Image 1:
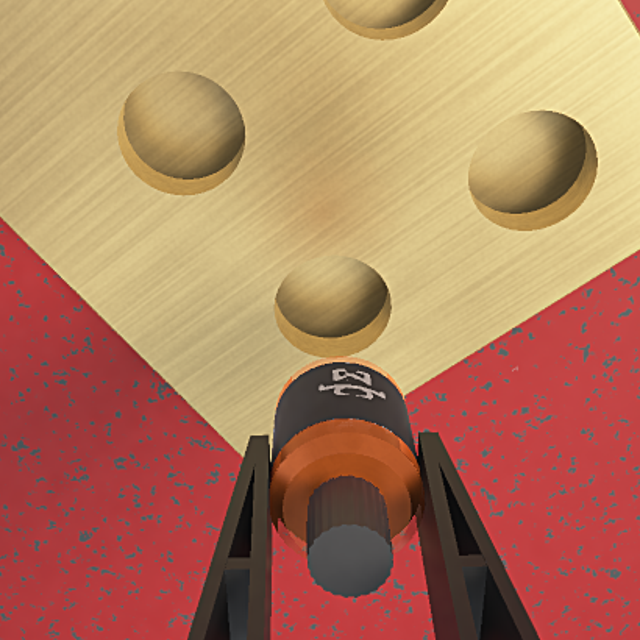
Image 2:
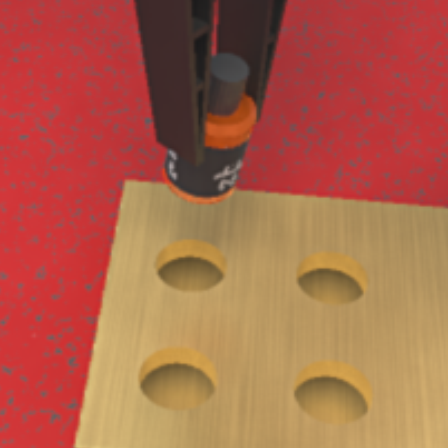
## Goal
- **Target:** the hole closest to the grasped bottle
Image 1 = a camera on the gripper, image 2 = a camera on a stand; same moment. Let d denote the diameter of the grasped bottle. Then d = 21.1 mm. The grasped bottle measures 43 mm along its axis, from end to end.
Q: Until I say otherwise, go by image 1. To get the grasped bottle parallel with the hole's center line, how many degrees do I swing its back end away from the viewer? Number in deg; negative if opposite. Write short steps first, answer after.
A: Leading end at [340, 411]
30 mm back along its center line: [346, 507]
If it were straight, that would be at [350, 537]
The difference has a component of 28.5 px toward the viewer
At about 5.67 px/mm, that's 28.5 / 5.67 = 5.0 mm
Its back end leans asin(5.0 / 30) = 10° that way, so its leading end points away from the viewer
So: +10

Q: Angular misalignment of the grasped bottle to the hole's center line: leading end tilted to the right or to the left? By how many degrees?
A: 0°

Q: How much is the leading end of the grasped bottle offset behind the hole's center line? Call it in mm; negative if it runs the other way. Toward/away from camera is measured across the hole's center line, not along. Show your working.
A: Image 1: leading end at [340, 411], hole at [332, 308]
Image 2: leading end at [198, 180], hole at [191, 265]
Let g be the gap along the axis, d the offset away from image 1's camera, and s the offset to the right in image 1
s ≈ -0.1 mm
In image 1 it looks 16.8 mm out along the axis: 0.48 g + 0.88 d = 16.8
In image 2 it looks 0.7 mm across the axis (right is positive): -0.82 d - 0.58 s = 0.7
Solving: g = 36.4 mm, d = -0.8 mm
So: -0.8
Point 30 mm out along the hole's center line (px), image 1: [339, 394]
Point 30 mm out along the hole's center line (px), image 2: [195, 195]
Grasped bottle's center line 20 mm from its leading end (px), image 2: [211, 131]
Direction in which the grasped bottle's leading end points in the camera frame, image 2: [-0.18, 0.55, 0.81]
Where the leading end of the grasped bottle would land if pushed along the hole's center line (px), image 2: [193, 266]
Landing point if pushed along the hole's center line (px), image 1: [331, 305]

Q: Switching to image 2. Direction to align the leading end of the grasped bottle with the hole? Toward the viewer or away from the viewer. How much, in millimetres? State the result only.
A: Away, 0.3 mm
